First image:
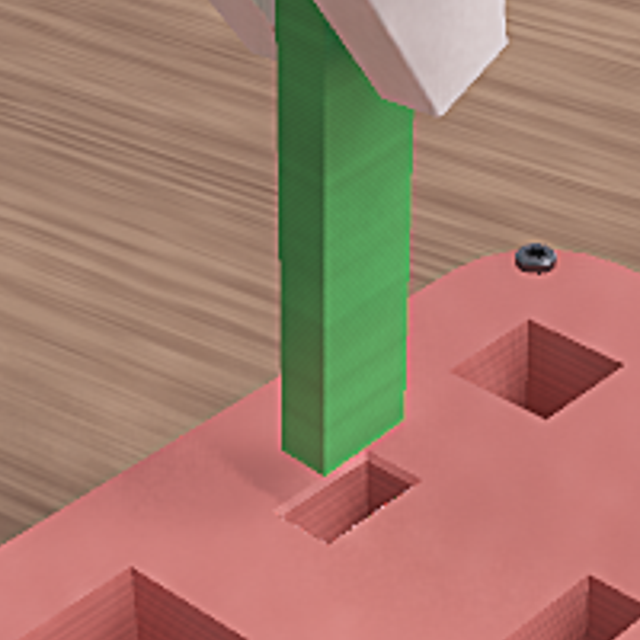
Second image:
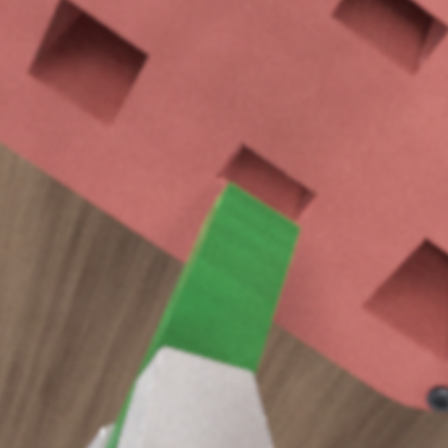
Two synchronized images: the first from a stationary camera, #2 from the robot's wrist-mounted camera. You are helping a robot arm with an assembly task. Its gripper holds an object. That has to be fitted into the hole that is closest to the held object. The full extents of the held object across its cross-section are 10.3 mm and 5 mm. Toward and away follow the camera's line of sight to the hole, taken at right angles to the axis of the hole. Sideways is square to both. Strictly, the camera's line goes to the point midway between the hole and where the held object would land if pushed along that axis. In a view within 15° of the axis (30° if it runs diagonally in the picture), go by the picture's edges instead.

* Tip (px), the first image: [343, 435]
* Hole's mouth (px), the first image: [347, 495]
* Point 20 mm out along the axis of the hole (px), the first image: [341, 307]
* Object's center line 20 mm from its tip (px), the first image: [345, 249]
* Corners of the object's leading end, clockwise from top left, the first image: [281, 450], [362, 394], [404, 419], [324, 477]
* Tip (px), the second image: [254, 219]
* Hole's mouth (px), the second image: [267, 188]
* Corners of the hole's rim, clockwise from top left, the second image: [242, 146], [315, 197], [291, 227], [220, 179]
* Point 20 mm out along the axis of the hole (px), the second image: [221, 282]
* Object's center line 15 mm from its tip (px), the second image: [228, 290]
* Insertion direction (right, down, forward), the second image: [0.29, -0.69, 0.67]
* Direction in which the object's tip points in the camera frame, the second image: [0.22, -0.66, 0.71]
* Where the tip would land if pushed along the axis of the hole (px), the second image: [269, 189]
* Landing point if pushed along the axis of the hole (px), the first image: [345, 497]
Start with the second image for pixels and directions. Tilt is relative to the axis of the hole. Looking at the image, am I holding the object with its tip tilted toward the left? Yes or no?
Yes
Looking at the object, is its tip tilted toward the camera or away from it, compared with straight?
away
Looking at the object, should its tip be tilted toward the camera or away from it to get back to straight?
toward
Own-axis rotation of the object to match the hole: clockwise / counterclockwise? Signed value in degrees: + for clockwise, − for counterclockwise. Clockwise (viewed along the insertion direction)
0.8
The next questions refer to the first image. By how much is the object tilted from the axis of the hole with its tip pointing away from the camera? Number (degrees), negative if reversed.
4.6
